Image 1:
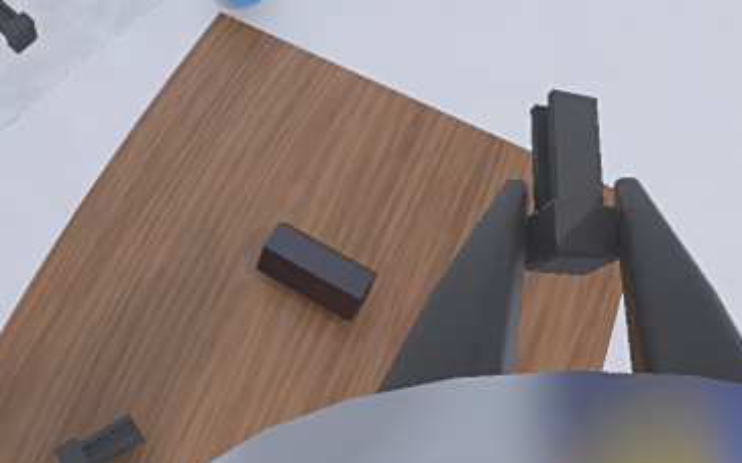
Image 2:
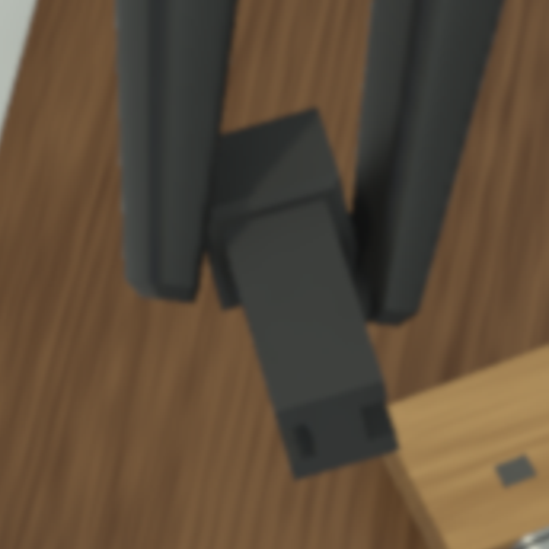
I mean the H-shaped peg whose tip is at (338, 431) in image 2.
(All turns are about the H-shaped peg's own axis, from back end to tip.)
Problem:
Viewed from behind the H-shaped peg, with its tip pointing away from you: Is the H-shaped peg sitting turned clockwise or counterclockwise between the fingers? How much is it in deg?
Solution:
29° clockwise
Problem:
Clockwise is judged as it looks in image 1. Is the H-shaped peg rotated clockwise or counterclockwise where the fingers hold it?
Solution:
clockwise
